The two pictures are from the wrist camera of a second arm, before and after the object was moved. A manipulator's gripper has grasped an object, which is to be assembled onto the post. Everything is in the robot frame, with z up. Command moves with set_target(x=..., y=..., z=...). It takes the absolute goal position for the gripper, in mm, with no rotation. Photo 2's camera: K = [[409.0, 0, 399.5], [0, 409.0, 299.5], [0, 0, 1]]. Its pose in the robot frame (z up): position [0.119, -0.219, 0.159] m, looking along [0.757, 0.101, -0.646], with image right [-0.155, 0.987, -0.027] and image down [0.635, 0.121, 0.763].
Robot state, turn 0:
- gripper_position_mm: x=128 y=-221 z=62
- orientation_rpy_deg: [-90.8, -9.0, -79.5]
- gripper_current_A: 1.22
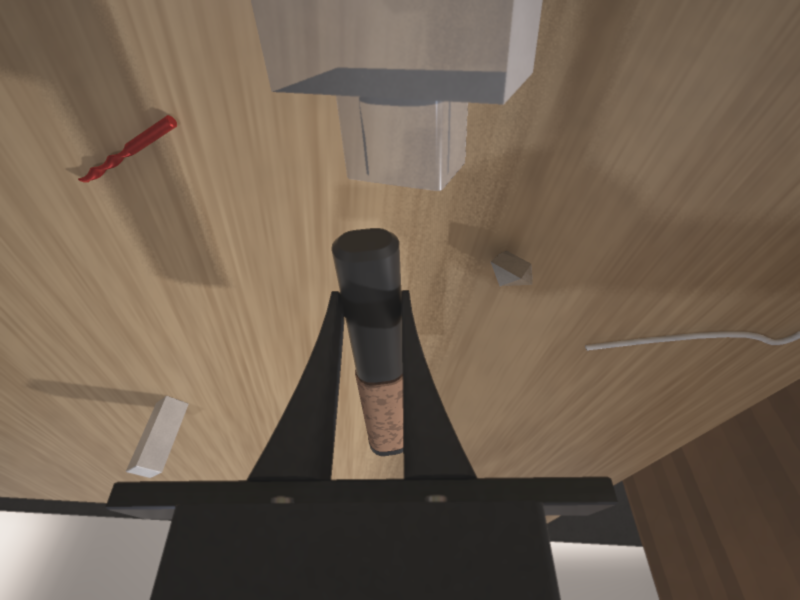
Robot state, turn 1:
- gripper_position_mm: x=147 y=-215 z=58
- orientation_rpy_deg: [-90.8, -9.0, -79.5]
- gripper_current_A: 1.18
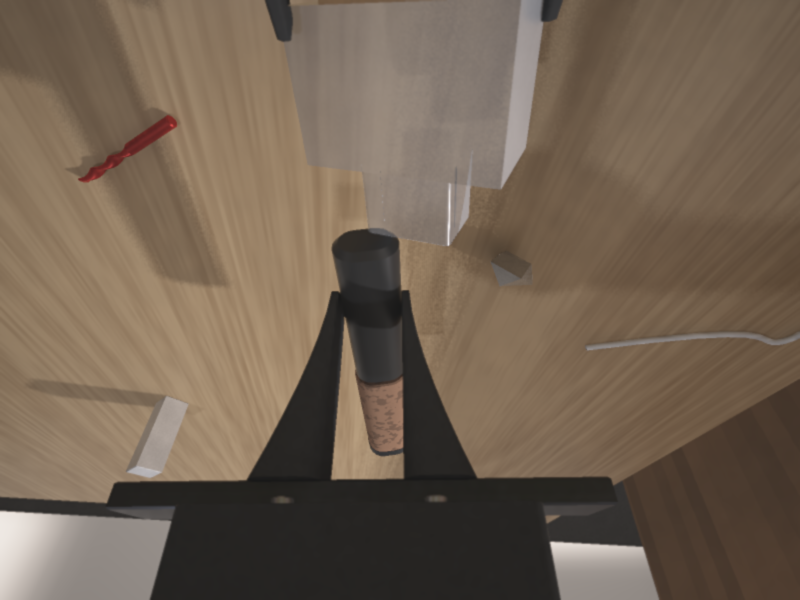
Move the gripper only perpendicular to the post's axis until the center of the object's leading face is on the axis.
set_target(x=150, y=-230, z=60)

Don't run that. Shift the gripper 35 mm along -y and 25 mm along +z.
set_target(x=147, y=-250, z=83)
